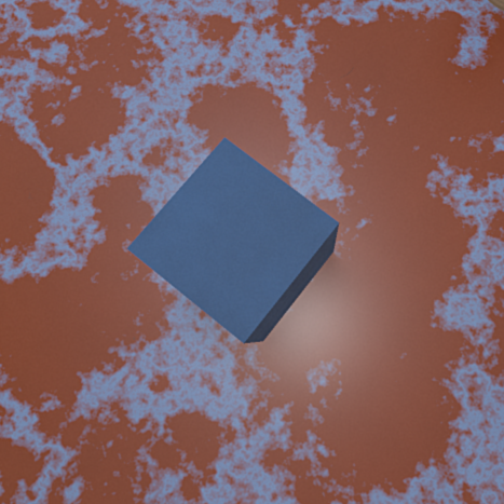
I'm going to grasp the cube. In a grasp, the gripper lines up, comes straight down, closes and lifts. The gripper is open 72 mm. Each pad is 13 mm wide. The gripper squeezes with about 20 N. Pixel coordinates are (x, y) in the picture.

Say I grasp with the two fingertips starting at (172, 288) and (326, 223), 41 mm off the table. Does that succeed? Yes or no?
No
